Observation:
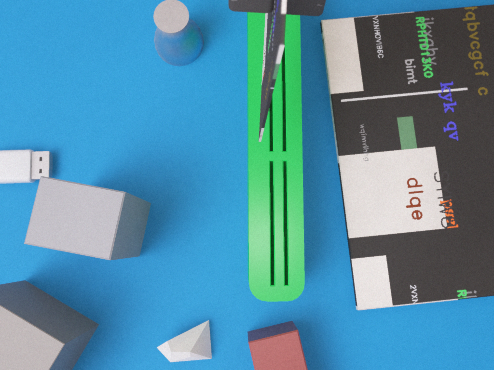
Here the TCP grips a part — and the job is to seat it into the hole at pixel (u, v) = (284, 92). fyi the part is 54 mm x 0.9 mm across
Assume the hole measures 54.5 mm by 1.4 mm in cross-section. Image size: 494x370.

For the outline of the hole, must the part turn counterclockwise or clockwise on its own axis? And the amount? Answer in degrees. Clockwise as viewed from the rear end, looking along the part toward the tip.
Counterclockwise, 3 degrees
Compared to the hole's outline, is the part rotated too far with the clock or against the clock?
with
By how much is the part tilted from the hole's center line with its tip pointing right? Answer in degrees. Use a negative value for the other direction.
-1
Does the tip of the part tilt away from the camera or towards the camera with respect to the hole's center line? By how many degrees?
Towards, 1 degree
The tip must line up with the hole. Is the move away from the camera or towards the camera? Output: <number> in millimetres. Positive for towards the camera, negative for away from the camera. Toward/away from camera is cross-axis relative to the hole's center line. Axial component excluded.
-6
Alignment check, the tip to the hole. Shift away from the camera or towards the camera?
Away
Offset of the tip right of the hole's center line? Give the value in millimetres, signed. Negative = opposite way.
-10
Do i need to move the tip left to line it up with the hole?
No
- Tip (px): (263, 72)
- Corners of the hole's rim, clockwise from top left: (281, 36), (284, 36), (286, 149), (283, 149)
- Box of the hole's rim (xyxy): [281, 36, 286, 149]
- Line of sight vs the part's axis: 21 degrees
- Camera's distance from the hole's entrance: 22.1 cm
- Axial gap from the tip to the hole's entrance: 34 mm
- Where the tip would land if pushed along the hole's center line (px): (259, 99)
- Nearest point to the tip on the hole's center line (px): (292, 63)
